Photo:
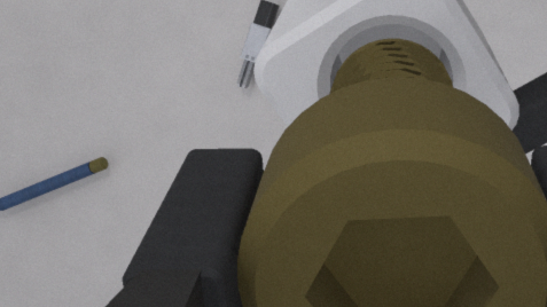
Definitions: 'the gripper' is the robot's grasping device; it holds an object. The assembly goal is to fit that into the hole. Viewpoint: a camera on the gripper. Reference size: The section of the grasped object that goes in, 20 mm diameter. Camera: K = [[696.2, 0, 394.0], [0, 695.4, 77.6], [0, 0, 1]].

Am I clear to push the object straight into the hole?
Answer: Yes. It's lined up and straight, so guide it straight in.
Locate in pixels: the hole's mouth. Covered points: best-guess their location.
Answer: (391, 87)
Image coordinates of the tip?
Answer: (392, 94)
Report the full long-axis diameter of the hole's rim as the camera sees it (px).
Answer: 125
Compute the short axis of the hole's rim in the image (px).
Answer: 116
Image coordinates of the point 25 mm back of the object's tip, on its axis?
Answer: (395, 164)
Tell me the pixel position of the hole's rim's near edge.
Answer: (388, 27)
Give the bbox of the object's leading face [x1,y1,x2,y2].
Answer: [336, 40, 448, 145]
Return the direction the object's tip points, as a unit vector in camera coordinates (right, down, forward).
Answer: [-0.02, -0.34, 0.94]
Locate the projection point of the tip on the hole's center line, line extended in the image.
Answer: (392, 94)
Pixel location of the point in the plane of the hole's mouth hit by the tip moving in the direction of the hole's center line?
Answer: (392, 87)
